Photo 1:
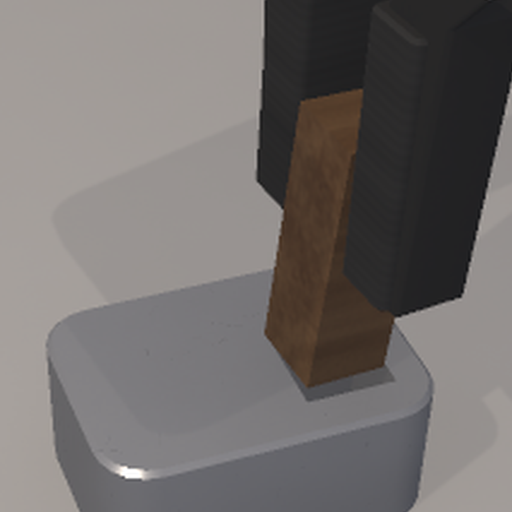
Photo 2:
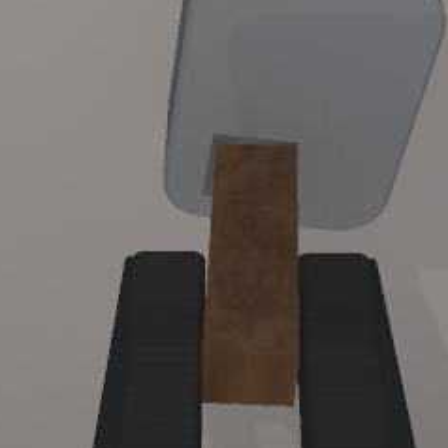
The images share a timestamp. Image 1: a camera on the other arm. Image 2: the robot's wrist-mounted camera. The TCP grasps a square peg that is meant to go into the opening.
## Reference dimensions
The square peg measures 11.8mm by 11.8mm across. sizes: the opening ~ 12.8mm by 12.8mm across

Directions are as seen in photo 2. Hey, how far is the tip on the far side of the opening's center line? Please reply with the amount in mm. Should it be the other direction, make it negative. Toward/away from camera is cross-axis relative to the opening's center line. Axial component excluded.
-1.1
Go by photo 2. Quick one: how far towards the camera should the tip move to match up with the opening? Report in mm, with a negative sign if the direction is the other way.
-1.1
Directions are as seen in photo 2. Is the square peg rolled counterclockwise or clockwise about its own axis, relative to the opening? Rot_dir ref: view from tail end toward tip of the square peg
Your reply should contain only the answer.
counterclockwise
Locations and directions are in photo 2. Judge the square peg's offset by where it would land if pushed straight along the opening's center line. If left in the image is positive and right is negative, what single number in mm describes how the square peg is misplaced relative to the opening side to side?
-0.9 mm
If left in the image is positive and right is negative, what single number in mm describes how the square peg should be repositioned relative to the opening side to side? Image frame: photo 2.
+0.9 mm
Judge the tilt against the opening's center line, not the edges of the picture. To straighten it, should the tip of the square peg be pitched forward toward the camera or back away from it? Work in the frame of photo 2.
The tip should be pitched back away from the camera.
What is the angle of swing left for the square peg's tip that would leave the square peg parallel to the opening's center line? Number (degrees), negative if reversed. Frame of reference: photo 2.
+2.5
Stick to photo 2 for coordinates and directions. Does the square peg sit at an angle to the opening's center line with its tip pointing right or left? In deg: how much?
2.5° right
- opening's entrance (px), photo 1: (333, 361)
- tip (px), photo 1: (323, 350)
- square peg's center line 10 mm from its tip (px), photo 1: (335, 291)
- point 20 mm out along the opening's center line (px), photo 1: (343, 239)
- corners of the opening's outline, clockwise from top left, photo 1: (271, 343), (357, 323), (396, 380), (307, 402)
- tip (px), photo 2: (255, 172)
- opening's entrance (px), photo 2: (249, 170)
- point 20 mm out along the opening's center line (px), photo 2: (252, 268)
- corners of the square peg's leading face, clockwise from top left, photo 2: (216, 143), (297, 146), (292, 200), (215, 197)
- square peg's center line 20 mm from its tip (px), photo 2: (252, 280)
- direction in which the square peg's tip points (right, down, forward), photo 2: [0.04, -0.69, 0.72]
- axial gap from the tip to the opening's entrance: 1.8 mm
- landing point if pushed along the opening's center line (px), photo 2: (255, 164)
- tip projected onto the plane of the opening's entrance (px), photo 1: (322, 360)
